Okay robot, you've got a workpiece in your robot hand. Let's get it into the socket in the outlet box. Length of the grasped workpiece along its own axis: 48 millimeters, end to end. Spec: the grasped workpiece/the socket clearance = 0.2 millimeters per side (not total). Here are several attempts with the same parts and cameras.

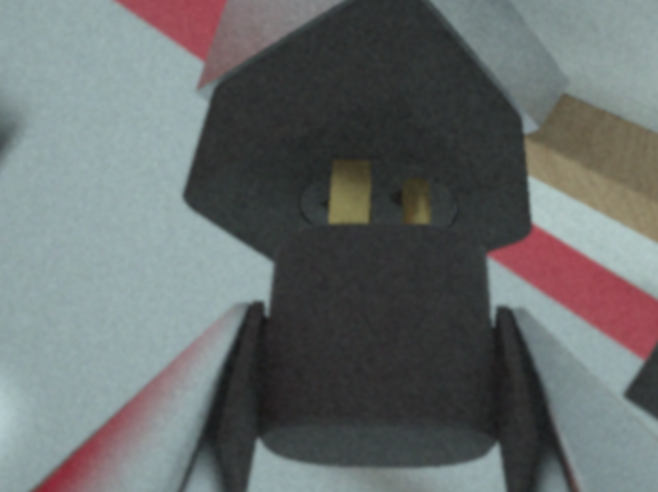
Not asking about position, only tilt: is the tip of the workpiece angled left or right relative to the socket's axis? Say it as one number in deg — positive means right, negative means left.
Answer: -2.5
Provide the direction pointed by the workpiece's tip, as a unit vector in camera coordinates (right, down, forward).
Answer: [0.02, -0.79, 0.62]

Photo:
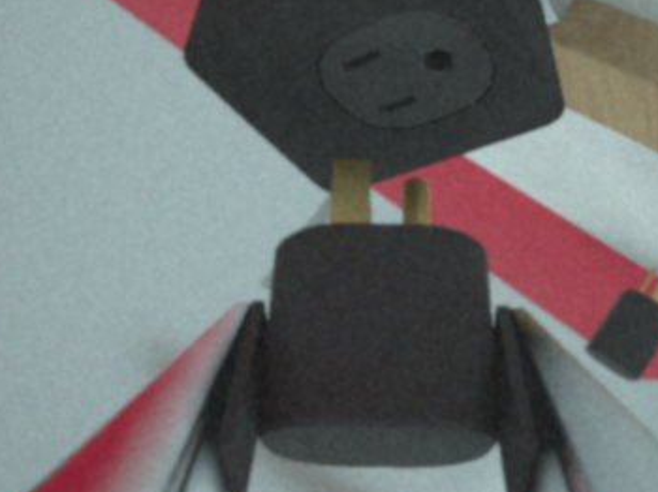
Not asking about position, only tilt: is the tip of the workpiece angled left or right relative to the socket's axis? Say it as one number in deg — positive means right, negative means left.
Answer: 0.0
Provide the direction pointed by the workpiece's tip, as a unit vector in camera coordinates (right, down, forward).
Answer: [0.01, -0.79, 0.61]

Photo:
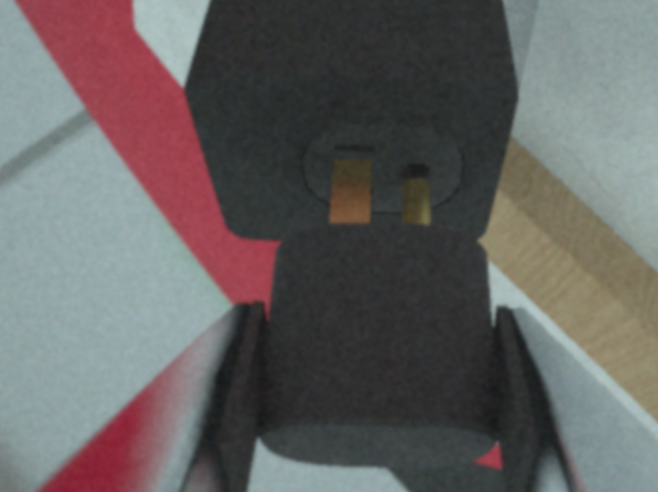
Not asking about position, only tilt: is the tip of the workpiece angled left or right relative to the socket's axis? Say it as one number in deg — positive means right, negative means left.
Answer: 0.0
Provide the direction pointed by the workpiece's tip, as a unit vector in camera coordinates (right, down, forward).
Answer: [0.02, -0.79, 0.62]

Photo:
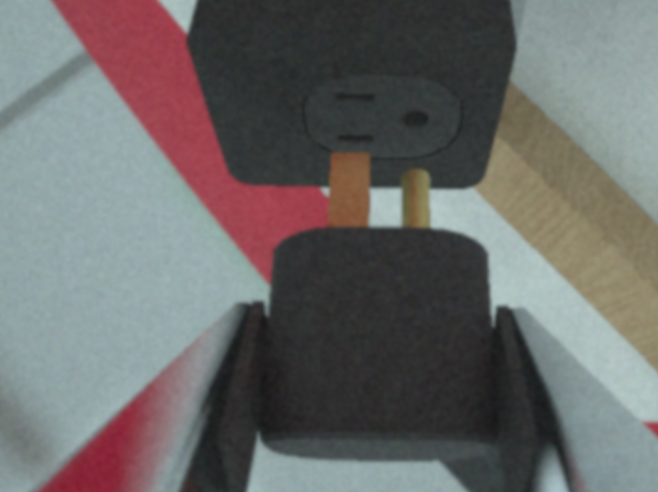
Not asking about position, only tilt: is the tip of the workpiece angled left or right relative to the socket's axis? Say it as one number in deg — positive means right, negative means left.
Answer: -0.4
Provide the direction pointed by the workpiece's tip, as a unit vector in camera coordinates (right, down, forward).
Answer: [0.01, -0.85, 0.53]

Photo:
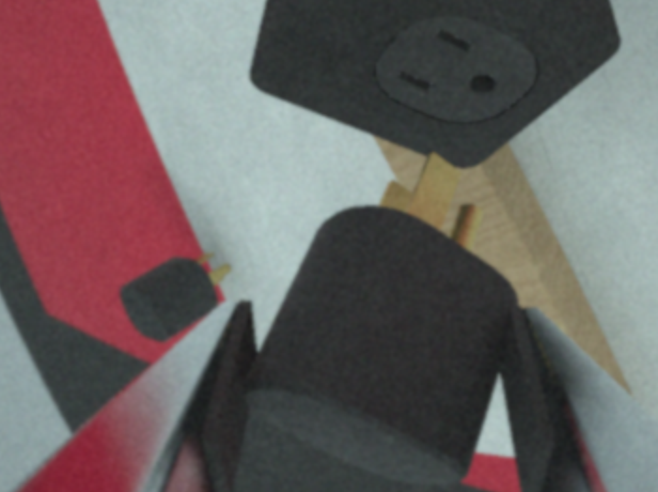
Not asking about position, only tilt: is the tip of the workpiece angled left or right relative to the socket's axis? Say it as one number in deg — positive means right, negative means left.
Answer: 16.8
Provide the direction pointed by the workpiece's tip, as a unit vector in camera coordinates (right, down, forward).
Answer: [0.33, -0.74, 0.59]

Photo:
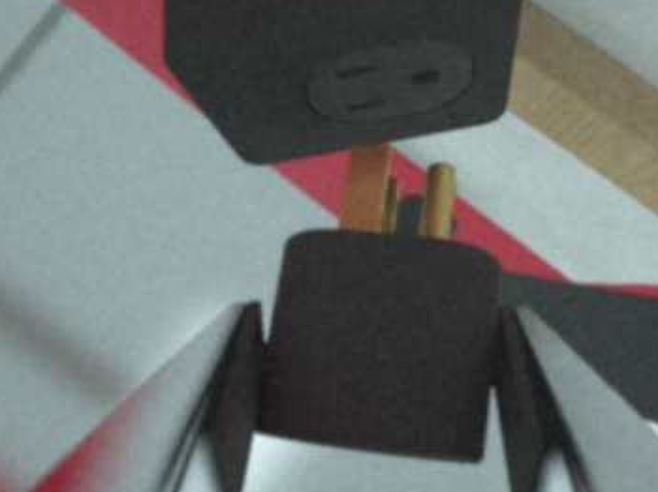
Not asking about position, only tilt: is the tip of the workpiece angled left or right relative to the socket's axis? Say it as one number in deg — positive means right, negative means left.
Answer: 16.2
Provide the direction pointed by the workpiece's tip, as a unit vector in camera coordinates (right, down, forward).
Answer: [0.13, -0.90, 0.41]

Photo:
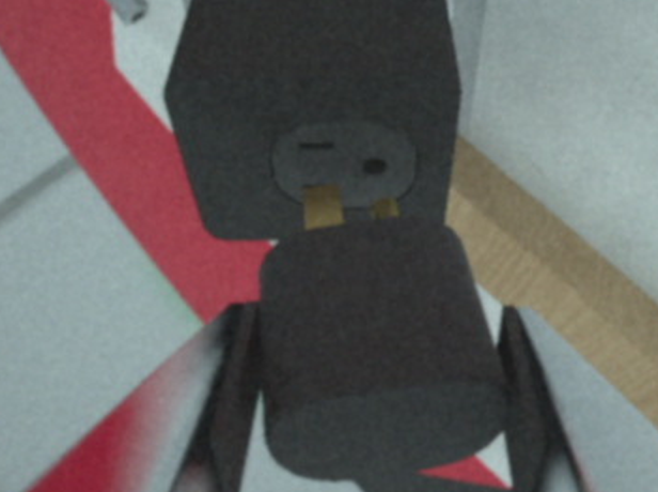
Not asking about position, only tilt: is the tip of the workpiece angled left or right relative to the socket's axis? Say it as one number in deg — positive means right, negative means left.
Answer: -6.2
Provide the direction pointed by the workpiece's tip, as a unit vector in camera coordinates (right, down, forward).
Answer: [-0.14, -0.61, 0.78]

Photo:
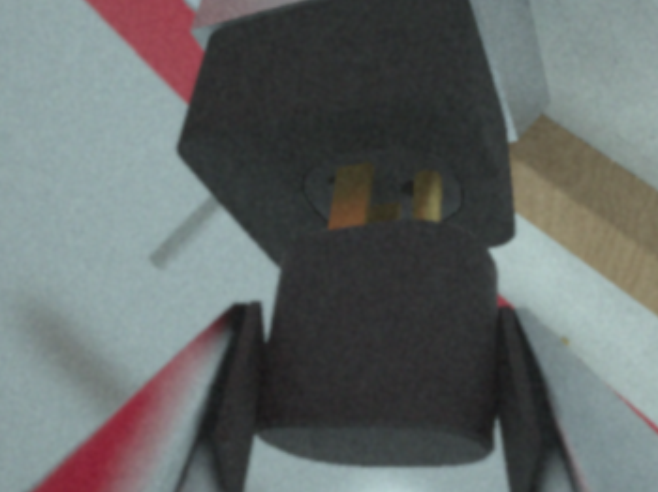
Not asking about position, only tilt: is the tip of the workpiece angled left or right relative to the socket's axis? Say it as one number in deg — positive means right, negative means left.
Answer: 2.7
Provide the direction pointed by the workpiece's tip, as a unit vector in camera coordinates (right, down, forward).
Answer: [0.09, -0.80, 0.59]
